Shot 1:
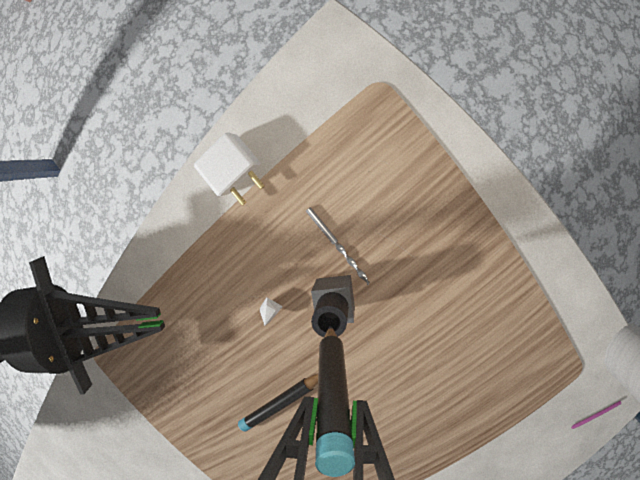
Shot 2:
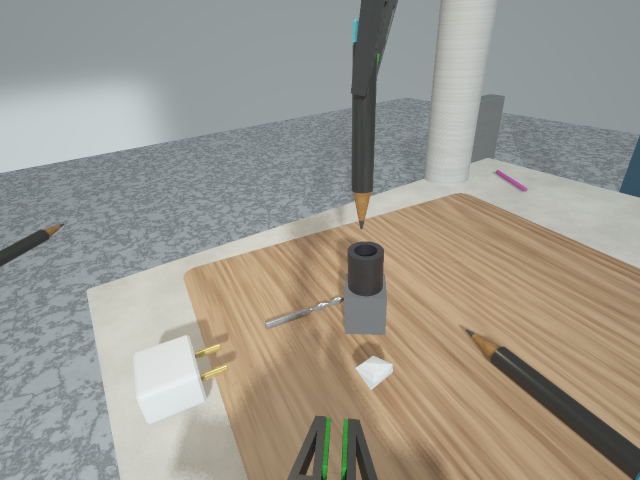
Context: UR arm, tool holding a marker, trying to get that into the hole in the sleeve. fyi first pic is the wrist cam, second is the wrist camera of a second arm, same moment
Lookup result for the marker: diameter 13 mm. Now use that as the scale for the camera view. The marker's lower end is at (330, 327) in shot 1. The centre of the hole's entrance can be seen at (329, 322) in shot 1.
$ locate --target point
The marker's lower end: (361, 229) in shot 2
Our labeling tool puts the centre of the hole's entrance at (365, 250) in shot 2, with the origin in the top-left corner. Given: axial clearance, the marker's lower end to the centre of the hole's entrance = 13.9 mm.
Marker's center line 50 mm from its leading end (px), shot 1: (332, 370)
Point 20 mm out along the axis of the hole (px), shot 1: (325, 336)
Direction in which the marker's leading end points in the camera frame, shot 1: [0.01, -0.19, 0.98]
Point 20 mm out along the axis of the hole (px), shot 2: (366, 222)
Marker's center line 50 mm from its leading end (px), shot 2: (363, 147)
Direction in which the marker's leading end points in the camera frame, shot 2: [0.03, 0.91, 0.41]
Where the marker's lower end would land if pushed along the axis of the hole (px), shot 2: (361, 248)
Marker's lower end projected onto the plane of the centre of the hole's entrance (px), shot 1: (332, 318)

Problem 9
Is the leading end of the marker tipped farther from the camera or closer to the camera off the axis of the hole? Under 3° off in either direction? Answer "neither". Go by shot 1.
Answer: neither

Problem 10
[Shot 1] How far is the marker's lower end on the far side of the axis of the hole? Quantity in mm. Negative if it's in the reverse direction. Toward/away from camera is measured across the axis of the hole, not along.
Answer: -4

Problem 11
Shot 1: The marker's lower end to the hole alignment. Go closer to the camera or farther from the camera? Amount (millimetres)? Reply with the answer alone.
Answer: Farther, 4 mm

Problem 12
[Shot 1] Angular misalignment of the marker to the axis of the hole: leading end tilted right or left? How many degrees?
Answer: Left, 6°

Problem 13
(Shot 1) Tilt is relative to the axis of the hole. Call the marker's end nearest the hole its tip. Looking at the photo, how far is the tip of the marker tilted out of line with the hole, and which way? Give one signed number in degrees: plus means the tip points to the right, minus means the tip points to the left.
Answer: -6°

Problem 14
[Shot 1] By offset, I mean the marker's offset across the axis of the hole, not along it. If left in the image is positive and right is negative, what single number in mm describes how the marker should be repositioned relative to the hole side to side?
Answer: +2 mm

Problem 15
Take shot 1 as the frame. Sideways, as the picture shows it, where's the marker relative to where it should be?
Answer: Too far right

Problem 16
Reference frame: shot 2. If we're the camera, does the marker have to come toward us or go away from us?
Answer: toward us

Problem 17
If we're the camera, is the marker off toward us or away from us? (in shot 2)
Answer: away from us
